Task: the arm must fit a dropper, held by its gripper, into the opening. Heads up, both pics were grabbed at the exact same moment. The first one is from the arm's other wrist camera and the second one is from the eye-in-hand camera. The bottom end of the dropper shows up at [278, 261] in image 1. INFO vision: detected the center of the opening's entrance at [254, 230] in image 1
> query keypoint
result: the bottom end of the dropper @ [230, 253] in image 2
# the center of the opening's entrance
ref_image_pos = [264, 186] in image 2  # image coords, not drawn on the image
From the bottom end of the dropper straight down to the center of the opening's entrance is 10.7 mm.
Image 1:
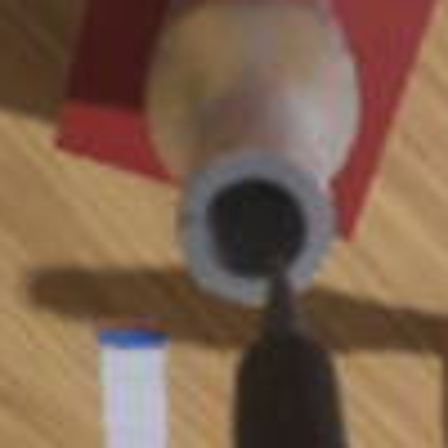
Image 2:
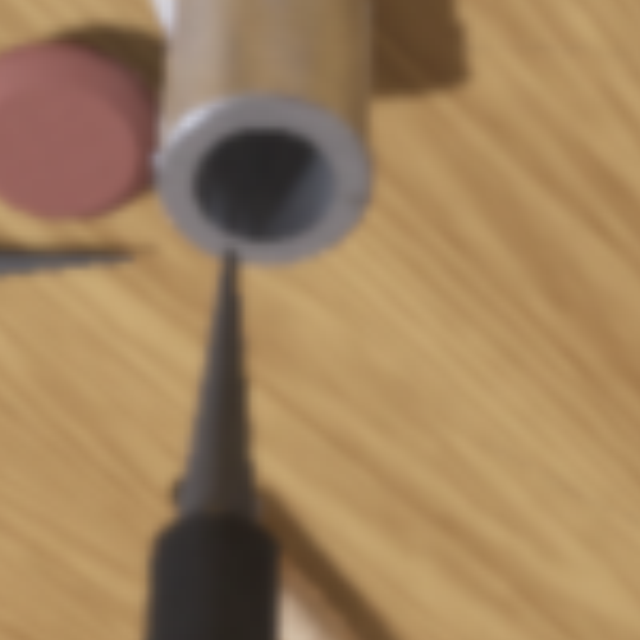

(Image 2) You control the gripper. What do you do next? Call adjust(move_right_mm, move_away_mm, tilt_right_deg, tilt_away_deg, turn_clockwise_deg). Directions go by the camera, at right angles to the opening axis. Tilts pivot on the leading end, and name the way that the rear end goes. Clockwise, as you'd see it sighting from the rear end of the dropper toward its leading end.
adjust(2.9, 0.6, 0, 0, 0)
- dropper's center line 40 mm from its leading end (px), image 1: [286, 397]
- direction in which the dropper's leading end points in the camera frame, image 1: [-0.04, -0.48, 0.87]
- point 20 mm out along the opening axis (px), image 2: [258, 328]
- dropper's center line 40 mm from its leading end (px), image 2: [214, 588]
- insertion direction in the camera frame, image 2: [0.05, -0.77, 0.64]
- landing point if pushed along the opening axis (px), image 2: [234, 180]
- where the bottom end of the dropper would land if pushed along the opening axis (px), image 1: [276, 234]
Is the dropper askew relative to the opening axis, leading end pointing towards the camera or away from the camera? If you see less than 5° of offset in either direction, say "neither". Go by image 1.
neither
